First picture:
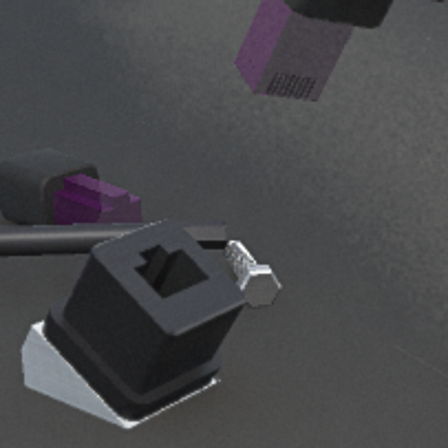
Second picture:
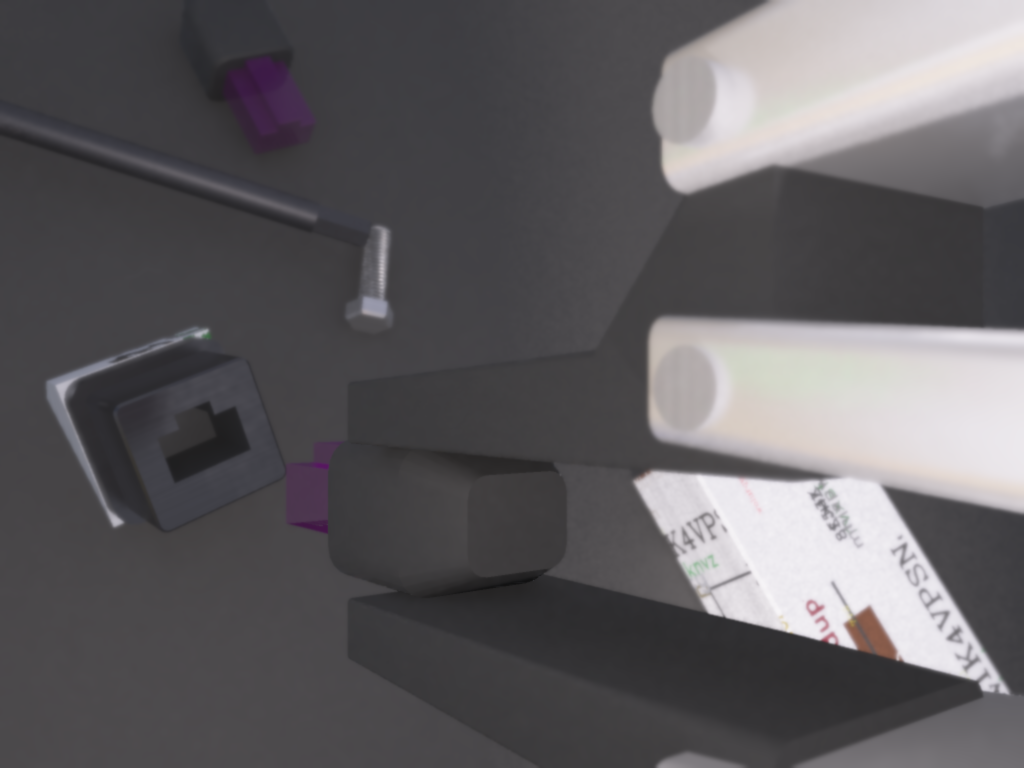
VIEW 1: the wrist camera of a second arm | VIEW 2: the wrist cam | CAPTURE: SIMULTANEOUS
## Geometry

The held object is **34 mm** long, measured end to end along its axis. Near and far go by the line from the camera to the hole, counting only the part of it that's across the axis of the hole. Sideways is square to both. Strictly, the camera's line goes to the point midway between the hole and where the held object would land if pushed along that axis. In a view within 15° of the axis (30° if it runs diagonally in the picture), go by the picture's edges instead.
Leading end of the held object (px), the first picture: [275, 83]
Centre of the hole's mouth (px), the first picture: [172, 273]
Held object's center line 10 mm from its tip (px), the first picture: [303, 24]
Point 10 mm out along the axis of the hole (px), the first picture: [194, 231]
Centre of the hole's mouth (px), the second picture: [205, 444]
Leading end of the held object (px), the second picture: [332, 490]
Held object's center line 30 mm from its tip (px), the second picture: [488, 517]
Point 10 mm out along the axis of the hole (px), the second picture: [230, 454]
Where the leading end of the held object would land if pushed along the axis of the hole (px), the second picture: [210, 441]
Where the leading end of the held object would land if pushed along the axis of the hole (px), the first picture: [175, 271]

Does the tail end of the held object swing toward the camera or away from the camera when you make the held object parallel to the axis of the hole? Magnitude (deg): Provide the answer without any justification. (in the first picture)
Toward, 5°

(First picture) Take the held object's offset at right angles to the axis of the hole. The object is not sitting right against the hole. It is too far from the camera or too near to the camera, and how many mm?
Too far from the camera, by 0.7 mm.

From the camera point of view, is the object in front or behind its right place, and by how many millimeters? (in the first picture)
Behind, 0.7 mm

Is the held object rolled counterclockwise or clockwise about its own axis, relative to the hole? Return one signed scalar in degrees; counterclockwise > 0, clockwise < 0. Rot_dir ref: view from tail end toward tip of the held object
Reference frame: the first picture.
-22
